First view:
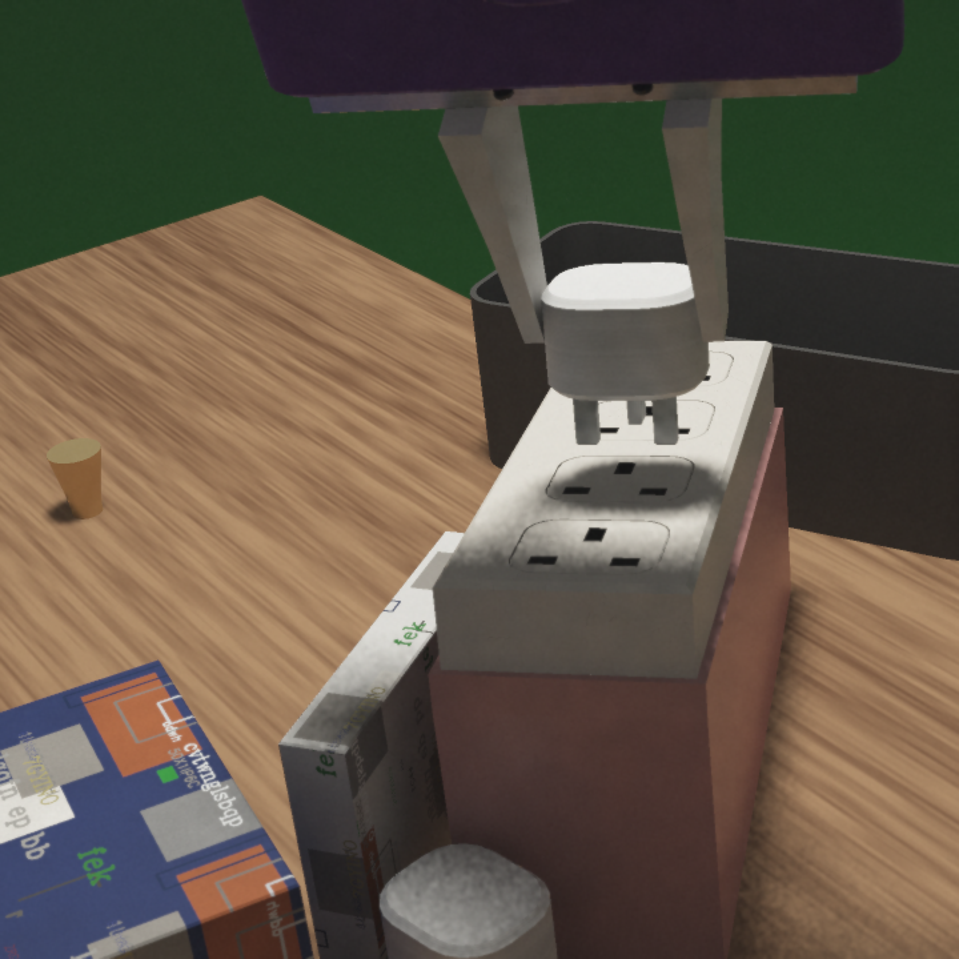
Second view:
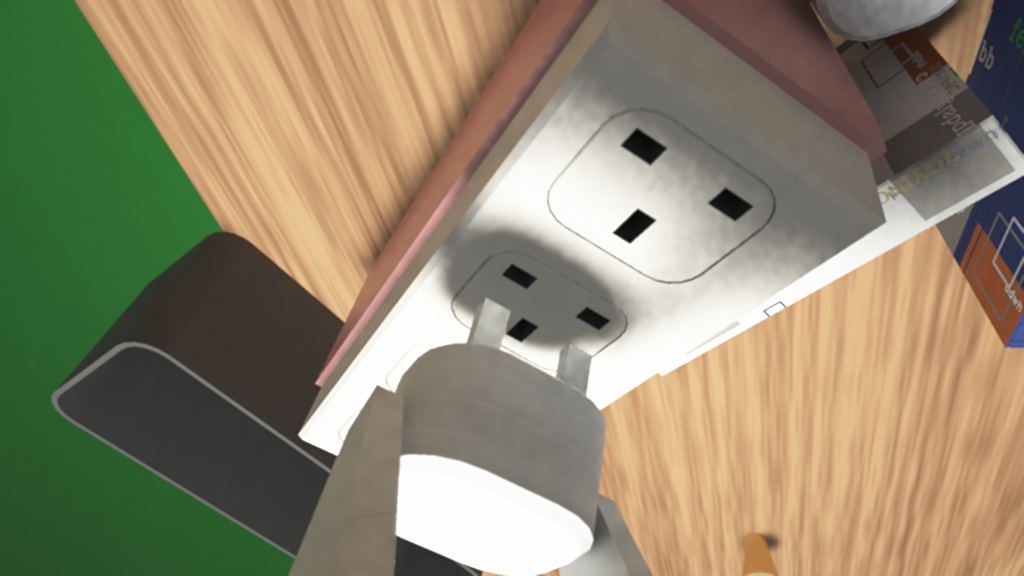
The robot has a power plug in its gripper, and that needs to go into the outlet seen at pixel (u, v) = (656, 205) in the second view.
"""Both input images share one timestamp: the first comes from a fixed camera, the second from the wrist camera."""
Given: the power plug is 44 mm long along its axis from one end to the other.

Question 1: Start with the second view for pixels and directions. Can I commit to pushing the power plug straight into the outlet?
No. Shift the power plug 24.7 mm to the right and 35.5 mm nearer to the camera. Then guide it straight in.
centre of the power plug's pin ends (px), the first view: [633, 430]
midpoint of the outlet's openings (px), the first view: [590, 546]
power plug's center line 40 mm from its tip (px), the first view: [623, 294]
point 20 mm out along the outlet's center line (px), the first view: [585, 476]
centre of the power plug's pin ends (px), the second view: [514, 349]
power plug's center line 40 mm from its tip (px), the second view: [474, 509]
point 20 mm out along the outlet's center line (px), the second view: [650, 272]
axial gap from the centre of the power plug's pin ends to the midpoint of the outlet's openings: 16.5 mm
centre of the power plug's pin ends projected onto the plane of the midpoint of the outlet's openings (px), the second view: [528, 298]
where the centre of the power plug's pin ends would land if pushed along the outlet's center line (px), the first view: [636, 484]
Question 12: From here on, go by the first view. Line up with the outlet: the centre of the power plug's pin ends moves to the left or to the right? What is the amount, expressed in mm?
left, 13.8 mm
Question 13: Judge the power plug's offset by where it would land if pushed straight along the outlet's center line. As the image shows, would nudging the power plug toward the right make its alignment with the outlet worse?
Yes
